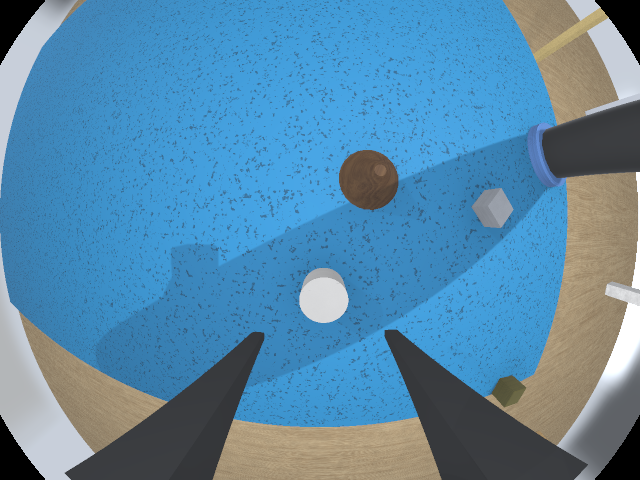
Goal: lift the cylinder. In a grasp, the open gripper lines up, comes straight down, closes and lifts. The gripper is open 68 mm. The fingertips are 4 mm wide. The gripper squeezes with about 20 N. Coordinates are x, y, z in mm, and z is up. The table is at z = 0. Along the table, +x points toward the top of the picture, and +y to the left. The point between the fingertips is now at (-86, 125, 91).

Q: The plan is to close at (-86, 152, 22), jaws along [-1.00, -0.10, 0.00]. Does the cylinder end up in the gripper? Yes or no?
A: No
